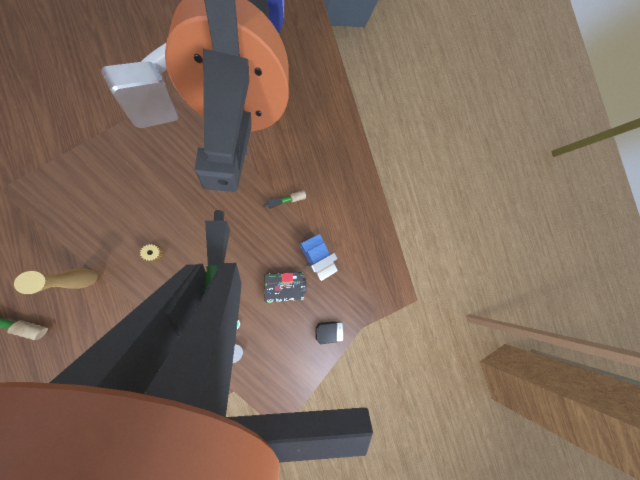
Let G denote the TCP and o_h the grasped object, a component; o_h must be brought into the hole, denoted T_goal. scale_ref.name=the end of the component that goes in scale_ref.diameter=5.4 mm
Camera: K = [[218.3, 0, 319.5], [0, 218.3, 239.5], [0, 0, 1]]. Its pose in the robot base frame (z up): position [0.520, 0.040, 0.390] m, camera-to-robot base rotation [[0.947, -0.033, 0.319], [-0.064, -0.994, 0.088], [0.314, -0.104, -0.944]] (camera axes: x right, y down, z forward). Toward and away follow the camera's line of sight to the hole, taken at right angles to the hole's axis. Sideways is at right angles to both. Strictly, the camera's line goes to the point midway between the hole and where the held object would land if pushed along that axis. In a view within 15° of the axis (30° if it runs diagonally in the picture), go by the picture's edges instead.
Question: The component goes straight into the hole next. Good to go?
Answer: Yes. It's lined up and straight, so push it straight in.

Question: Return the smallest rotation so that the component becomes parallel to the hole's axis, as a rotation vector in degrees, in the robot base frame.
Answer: [-1, 0, -2]

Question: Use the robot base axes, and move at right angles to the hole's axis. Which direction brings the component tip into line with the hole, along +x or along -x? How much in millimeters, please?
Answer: 0.2 mm +x

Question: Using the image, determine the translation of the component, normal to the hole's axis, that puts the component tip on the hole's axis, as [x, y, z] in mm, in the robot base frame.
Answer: [0.2, 0.0, -0.1]

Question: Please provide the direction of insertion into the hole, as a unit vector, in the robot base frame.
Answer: [0.09, 0.97, -0.22]

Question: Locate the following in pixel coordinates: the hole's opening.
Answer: (222, 182)

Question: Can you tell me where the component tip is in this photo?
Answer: (219, 212)

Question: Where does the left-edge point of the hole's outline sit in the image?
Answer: (217, 181)

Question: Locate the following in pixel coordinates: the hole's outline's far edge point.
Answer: (222, 184)

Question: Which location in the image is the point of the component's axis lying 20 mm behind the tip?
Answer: (217, 244)

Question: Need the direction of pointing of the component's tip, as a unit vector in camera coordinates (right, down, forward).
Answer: [-0.07, -0.95, 0.29]

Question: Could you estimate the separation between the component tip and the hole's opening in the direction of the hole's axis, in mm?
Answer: 20.1

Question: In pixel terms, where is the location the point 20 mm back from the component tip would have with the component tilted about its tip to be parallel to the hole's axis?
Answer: (215, 244)

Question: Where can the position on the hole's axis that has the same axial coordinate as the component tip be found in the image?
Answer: (219, 212)

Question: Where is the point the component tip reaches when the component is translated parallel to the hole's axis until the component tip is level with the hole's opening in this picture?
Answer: (222, 182)
